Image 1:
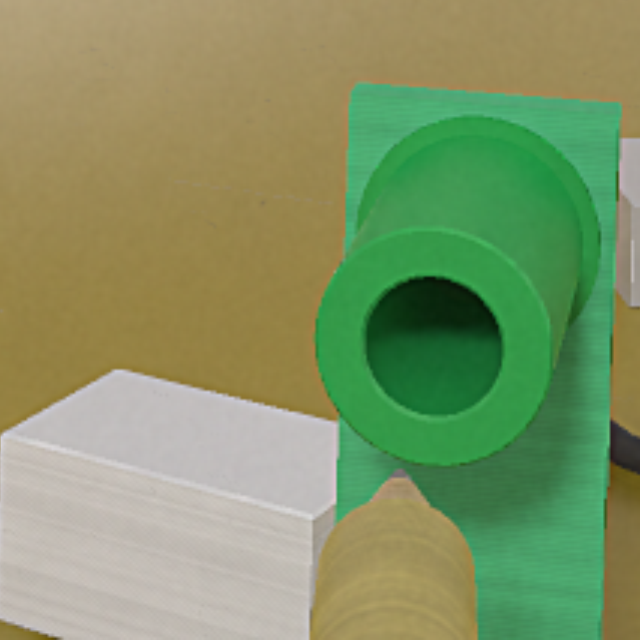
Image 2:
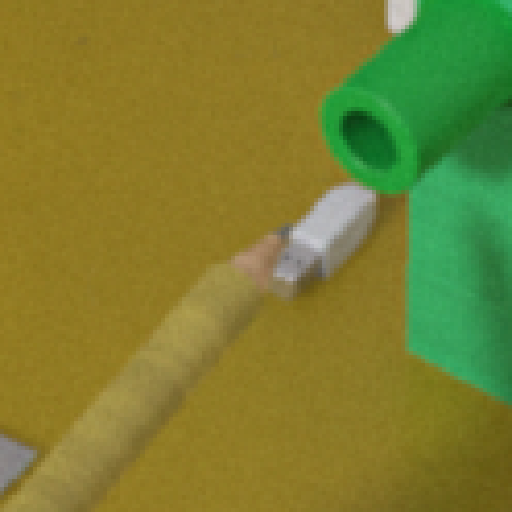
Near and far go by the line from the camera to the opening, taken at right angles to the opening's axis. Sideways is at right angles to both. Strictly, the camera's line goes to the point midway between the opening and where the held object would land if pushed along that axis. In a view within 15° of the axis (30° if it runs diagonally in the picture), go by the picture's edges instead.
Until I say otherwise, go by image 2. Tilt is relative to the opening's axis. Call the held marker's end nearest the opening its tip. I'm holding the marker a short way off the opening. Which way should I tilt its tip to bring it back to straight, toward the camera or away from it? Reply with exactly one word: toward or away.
toward
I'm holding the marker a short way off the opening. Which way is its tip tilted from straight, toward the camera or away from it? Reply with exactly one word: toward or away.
away
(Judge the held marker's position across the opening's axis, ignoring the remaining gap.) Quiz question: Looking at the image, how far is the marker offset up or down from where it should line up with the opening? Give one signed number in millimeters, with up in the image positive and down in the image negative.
-2 mm
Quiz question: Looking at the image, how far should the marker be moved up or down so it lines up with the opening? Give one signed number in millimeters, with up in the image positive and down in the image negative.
+2 mm
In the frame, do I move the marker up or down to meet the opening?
up
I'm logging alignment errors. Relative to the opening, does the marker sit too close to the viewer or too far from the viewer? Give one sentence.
It sits too far from the viewer.
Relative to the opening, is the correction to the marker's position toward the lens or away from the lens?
Toward the lens
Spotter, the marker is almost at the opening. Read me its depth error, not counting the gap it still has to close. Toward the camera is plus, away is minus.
-1 mm
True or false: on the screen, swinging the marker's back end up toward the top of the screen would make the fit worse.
False
